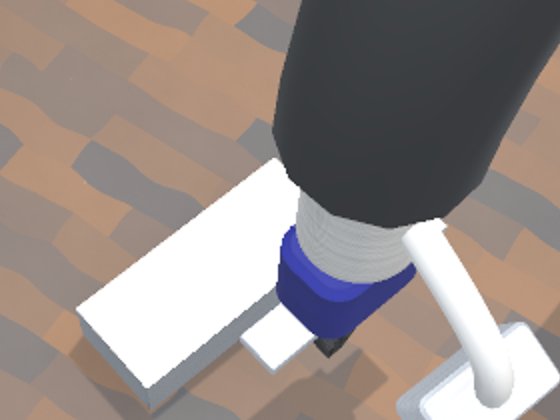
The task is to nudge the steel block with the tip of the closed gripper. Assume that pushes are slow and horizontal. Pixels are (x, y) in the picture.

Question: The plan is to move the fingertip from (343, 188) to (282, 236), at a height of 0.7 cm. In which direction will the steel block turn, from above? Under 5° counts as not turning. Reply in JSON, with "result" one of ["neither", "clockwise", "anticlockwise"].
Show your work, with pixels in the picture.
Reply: In the picture, it goes mostly left.
The center of mass is at (214, 281). Projected to the push's height, it's at (214, 289).
The push's line passes through the center of mass.
Pushing left, through the center of mass, slides it with almost no turn.
Answer: {"result": "neither"}
